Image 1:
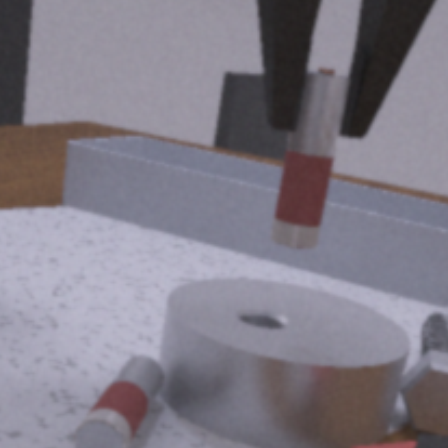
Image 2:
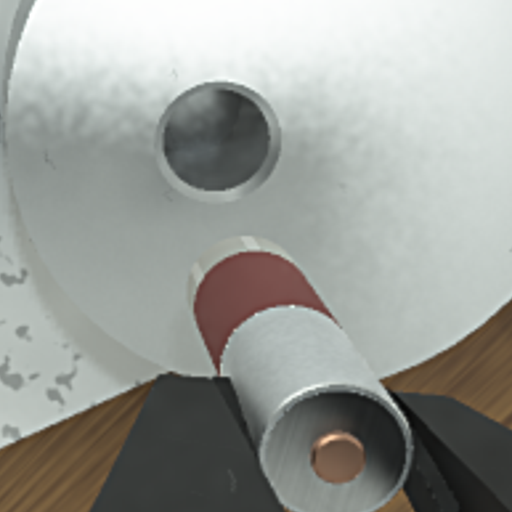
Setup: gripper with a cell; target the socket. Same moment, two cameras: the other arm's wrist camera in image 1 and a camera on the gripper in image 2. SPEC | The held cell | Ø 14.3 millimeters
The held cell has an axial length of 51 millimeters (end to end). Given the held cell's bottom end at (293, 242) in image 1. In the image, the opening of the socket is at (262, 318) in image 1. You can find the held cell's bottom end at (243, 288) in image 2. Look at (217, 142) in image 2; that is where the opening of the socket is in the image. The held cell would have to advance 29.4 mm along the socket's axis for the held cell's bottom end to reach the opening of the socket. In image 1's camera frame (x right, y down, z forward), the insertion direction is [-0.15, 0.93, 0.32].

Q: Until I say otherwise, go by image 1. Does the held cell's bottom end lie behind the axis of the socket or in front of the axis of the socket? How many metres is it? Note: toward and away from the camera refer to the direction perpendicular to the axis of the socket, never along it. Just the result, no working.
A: in front, 0.0116 m
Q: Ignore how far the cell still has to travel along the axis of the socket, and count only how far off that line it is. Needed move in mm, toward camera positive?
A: -11.6 mm
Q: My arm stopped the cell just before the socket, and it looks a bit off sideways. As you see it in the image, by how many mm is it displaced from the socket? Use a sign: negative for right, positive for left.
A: -5.0 mm
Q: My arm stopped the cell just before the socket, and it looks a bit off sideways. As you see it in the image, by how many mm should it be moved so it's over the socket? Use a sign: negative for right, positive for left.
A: +5.0 mm
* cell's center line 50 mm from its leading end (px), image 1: (325, 73)
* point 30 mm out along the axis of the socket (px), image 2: (255, 194)
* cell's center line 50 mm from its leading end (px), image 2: (335, 454)
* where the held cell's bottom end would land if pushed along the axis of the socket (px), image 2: (208, 226)
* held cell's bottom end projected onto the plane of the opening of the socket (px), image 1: (275, 332)
